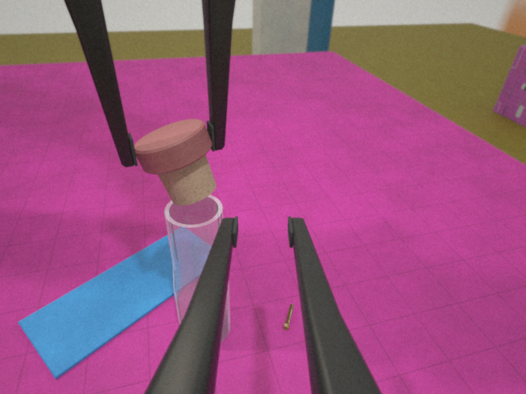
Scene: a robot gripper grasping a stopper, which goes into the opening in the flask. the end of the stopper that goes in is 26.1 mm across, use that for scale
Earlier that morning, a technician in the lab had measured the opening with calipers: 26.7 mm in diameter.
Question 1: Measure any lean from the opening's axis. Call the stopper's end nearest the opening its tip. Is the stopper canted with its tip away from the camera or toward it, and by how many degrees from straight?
Tip toward the camera, 8.5°

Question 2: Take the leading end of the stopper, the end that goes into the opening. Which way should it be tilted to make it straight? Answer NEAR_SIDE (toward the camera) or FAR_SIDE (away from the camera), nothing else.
FAR_SIDE

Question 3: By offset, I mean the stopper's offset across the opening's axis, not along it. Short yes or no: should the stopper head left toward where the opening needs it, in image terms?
Yes

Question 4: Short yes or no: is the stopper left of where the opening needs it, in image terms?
No

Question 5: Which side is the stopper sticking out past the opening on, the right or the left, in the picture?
right

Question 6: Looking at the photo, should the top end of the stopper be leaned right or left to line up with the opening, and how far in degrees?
Right, 16.6°

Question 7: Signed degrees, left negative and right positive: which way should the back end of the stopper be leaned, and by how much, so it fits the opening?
+16.6°

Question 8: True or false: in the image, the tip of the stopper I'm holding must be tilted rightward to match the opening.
False
